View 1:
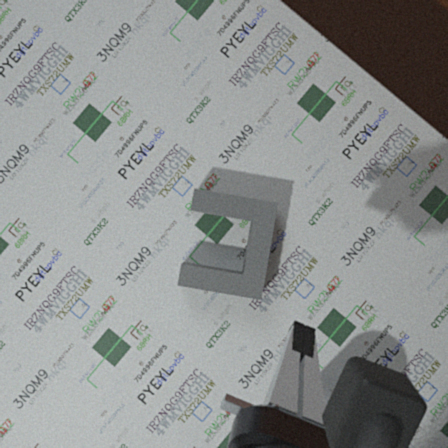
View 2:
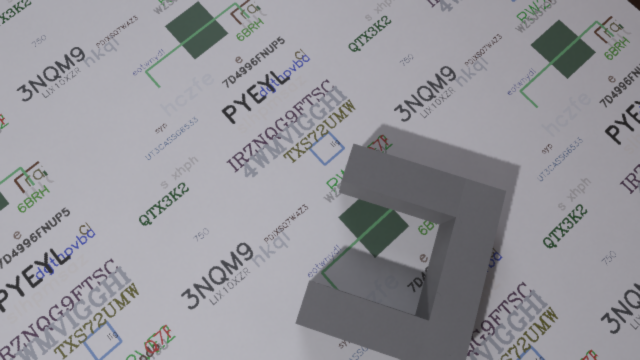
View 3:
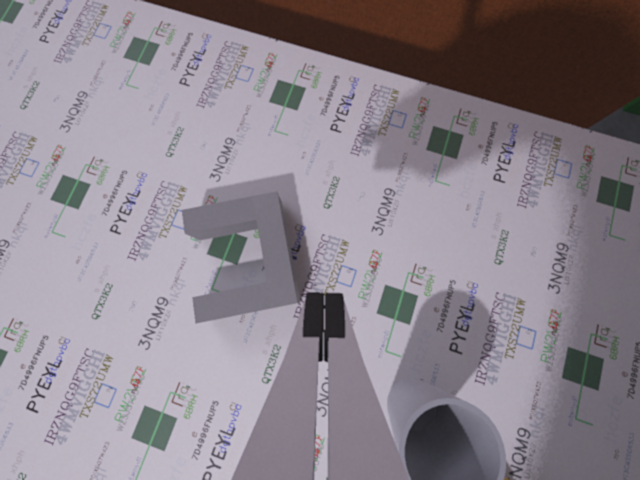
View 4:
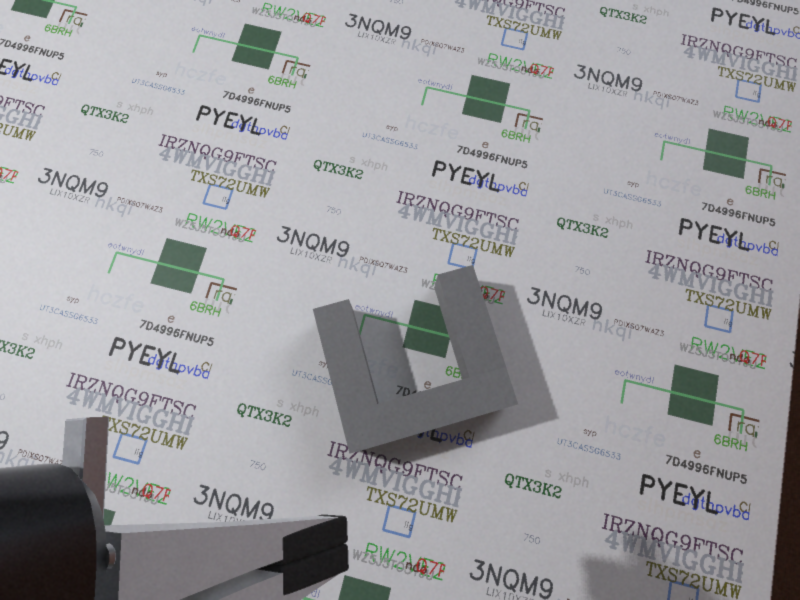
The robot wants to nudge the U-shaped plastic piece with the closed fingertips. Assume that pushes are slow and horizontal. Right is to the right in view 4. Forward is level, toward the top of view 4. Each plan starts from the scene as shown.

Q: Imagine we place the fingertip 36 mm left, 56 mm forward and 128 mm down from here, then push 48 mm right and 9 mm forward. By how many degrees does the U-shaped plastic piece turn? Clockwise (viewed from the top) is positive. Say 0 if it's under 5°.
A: 0

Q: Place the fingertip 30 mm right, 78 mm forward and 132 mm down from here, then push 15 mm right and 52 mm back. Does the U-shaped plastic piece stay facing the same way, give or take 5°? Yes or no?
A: Yes

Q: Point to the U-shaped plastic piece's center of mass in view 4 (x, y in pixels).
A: (416, 371)

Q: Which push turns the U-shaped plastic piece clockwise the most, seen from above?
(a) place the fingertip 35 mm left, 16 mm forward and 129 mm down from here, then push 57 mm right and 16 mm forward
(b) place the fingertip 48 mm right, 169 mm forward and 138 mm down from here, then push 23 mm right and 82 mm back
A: (b)

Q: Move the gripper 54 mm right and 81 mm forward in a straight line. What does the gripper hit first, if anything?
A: Nothing

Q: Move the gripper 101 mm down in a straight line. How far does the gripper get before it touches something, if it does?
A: All the way

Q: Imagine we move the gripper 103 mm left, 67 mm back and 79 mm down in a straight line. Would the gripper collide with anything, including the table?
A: Yes.

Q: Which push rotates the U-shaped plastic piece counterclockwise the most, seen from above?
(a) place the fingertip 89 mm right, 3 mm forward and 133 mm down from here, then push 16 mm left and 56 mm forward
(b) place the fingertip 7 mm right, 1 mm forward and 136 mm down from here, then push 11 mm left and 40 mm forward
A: (a)
